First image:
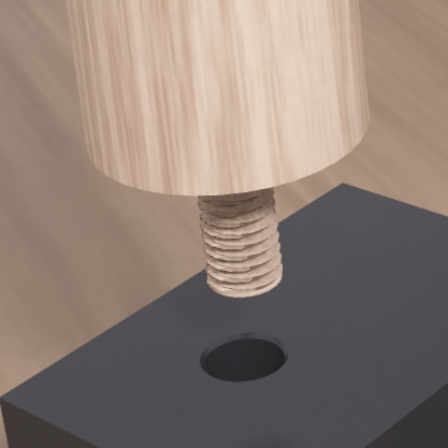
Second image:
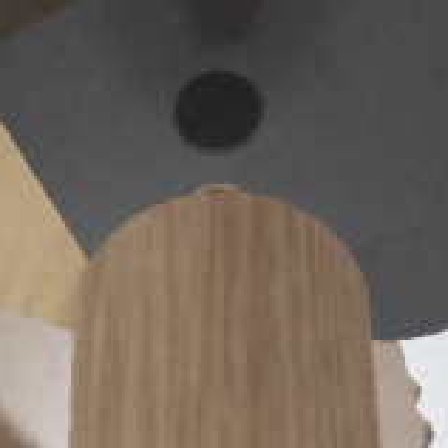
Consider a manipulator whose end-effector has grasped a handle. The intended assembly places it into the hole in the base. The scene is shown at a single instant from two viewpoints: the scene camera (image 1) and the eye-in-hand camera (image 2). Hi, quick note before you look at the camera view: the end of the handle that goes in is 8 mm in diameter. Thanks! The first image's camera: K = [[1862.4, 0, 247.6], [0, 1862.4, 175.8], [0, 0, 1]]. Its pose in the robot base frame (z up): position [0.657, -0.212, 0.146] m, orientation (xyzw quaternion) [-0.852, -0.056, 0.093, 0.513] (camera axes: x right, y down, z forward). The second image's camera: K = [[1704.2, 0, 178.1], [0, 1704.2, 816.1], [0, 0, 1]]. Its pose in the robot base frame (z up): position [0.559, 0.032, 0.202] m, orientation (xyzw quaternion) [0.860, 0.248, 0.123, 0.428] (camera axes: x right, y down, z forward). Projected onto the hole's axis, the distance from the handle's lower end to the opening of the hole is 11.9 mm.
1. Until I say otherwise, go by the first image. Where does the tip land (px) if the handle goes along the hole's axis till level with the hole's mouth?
[256, 375]
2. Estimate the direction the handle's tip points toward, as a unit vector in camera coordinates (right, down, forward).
[0.10, 0.88, 0.46]
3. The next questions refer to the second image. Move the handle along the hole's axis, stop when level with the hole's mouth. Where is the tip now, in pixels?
[216, 150]
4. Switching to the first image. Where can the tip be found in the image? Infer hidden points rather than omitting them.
[245, 279]
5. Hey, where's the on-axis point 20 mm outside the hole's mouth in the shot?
[224, 193]
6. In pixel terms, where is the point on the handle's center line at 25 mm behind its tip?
[219, 58]
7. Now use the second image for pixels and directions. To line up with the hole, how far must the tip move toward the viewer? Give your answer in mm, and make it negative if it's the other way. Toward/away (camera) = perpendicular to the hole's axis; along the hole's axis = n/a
4.2
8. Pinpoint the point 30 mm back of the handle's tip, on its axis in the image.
[223, 410]
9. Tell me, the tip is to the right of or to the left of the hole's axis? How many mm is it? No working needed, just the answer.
Left, 0.3 mm
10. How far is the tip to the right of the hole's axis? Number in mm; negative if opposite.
-0.3
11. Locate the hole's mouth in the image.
[219, 113]
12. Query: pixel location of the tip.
[218, 216]
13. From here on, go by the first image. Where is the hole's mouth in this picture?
[244, 356]
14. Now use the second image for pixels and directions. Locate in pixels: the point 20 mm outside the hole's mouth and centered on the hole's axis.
[222, 227]
